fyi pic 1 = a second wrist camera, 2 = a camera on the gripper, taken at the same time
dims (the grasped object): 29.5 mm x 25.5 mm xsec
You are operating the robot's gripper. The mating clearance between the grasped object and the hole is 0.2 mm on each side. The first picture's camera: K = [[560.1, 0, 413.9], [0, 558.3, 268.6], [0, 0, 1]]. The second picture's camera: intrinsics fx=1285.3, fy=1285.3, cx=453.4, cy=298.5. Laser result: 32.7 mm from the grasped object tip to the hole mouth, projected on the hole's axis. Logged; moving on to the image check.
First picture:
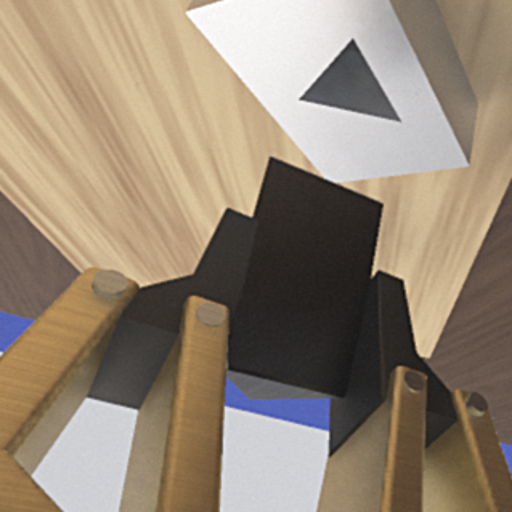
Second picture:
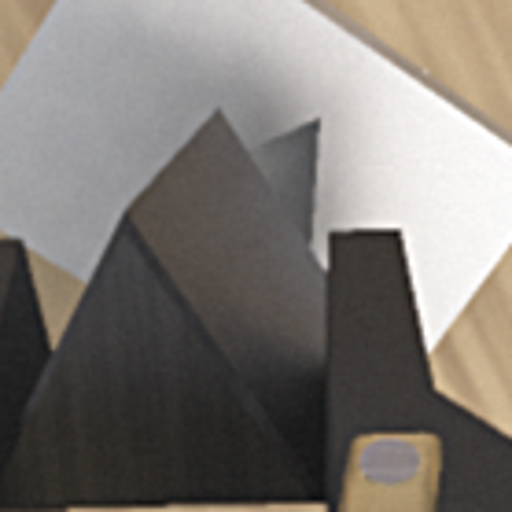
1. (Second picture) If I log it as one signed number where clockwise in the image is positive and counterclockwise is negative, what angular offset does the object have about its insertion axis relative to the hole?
-36°
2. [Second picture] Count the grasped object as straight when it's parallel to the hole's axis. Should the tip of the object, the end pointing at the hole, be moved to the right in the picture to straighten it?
No
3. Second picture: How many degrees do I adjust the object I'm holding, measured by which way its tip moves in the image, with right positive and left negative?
-3°
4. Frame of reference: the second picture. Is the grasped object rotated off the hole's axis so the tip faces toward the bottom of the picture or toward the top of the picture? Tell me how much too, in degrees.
up, 1°
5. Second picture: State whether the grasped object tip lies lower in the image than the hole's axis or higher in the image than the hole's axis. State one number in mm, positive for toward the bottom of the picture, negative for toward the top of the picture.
-3.8
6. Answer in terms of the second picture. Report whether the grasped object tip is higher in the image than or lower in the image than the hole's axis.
higher
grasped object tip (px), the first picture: [316, 193]
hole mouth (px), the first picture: [351, 89]
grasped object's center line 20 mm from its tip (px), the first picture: [300, 264]
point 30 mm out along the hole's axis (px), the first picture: [325, 178]
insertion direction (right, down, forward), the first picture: [0.16, -0.88, 0.45]
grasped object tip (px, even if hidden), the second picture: [229, 250]
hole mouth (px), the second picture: [252, 216]
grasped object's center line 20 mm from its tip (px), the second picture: [201, 303]
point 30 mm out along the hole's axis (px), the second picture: [232, 274]
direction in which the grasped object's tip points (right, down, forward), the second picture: [-0.02, -0.31, 0.95]
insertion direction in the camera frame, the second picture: [-0.07, -0.29, 0.95]
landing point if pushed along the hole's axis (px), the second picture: [251, 190]
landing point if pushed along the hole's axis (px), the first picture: [344, 96]
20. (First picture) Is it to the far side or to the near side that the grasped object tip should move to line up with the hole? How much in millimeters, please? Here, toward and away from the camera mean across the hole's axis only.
near side, 3.7 mm
